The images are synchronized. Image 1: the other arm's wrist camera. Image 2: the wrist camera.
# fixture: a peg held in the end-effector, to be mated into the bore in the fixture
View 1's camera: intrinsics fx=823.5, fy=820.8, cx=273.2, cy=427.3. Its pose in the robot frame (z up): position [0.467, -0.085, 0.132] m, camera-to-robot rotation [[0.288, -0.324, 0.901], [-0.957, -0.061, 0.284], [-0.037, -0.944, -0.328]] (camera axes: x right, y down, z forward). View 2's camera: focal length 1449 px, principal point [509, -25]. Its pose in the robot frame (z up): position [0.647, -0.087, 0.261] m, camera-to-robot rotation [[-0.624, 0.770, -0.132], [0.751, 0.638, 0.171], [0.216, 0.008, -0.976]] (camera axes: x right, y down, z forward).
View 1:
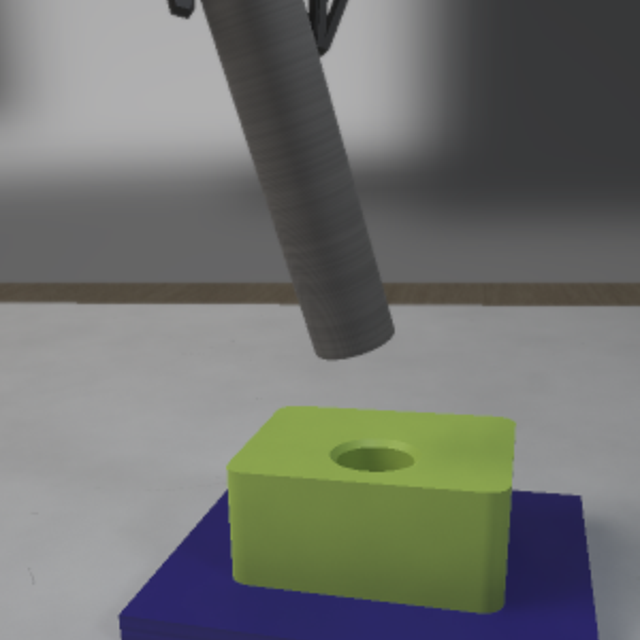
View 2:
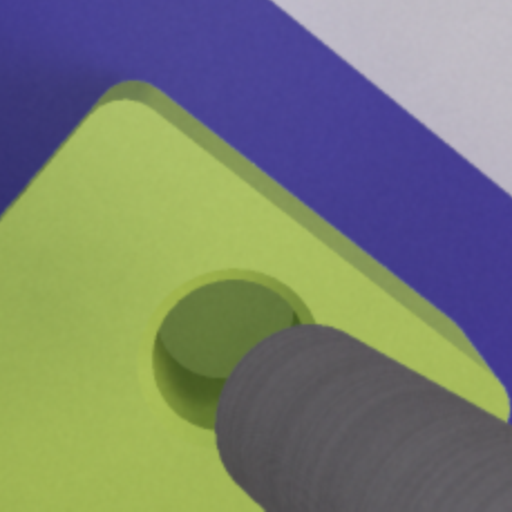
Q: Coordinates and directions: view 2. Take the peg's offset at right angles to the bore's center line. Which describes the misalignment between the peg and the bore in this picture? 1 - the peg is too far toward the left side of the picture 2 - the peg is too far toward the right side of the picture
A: 2
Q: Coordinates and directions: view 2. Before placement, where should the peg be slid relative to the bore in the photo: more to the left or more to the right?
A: It should be slid more to the left.
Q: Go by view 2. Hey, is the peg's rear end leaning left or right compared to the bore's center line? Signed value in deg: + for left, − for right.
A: -17
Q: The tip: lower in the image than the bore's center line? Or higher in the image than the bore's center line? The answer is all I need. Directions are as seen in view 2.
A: higher
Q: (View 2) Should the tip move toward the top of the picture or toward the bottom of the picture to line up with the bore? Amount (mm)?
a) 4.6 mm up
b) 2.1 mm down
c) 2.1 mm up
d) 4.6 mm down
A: b
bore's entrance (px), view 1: [375, 454]
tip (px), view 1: [354, 341]
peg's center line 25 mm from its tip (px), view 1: [328, 253]
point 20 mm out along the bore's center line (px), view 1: [375, 388]
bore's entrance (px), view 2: [230, 359]
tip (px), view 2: [301, 414]
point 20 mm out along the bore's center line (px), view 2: [234, 399]
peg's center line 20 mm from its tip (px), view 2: [368, 462]
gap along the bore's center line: 35.0 mm
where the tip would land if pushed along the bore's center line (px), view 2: [283, 342]
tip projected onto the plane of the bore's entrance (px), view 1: [355, 461]
